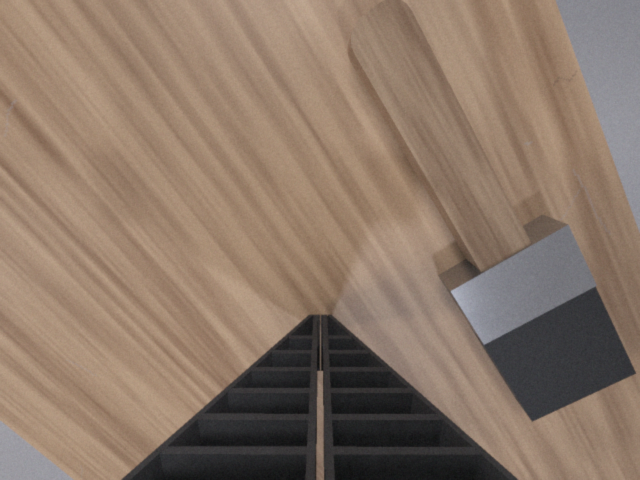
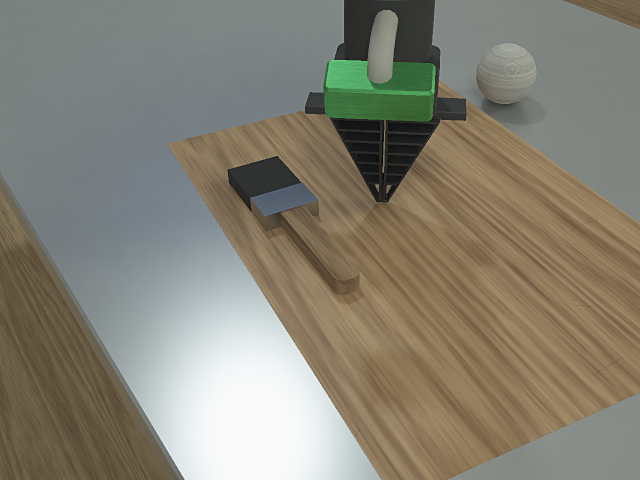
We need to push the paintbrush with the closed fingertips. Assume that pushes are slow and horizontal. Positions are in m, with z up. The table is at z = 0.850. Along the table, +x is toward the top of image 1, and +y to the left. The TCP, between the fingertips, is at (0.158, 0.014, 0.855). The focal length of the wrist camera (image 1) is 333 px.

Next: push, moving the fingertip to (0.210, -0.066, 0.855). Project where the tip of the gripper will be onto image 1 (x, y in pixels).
(561, 192)

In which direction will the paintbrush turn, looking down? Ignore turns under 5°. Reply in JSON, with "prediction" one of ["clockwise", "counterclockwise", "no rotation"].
{"prediction": "clockwise"}
